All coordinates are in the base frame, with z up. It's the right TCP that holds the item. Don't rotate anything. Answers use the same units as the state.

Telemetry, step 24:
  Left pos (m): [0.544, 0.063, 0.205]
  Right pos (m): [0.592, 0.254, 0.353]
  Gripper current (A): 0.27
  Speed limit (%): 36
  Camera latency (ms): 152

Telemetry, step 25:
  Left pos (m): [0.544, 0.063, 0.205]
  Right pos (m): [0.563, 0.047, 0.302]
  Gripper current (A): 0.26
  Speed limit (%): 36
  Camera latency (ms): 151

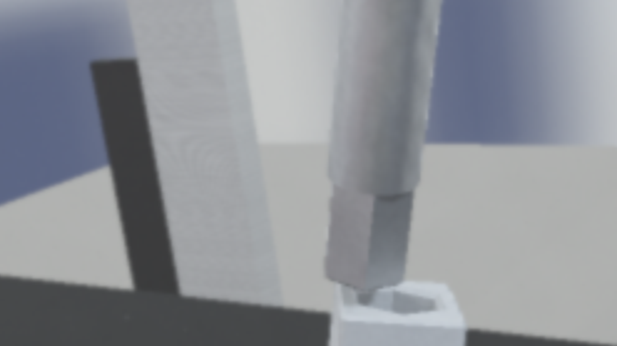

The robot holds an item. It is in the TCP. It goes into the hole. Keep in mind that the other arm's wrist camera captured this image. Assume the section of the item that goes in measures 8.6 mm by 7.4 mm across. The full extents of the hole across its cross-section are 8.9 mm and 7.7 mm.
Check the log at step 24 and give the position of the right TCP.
[0.592, 0.254, 0.353]
